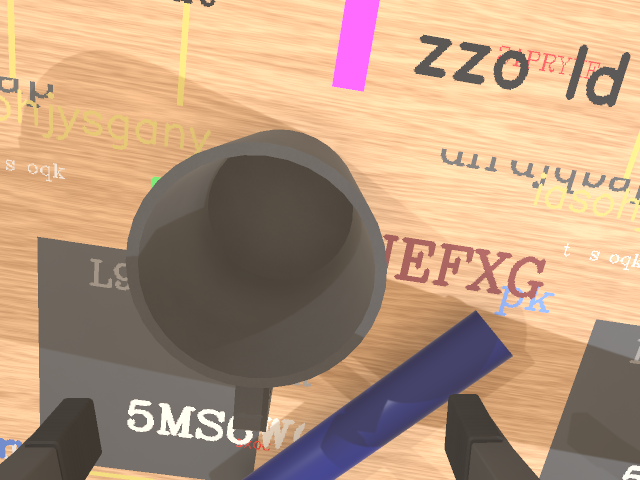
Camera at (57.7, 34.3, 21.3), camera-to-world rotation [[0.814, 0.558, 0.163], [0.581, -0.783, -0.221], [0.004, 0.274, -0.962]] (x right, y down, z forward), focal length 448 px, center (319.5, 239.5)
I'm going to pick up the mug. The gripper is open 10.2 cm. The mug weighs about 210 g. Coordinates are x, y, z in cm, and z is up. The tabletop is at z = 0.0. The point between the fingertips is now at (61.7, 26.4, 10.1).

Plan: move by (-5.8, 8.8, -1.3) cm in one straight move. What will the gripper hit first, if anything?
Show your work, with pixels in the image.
Path of the gripper's tip: (272, 424) to (279, 41)
Height above the table: 10.1 cm to 8.8 cm
Nothing is in the way.
Answer: Nothing

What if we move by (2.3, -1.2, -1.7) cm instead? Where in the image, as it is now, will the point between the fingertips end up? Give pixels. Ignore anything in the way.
(312, 448)

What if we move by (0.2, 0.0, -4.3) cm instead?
(288, 352)

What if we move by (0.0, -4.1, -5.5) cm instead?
(231, 405)
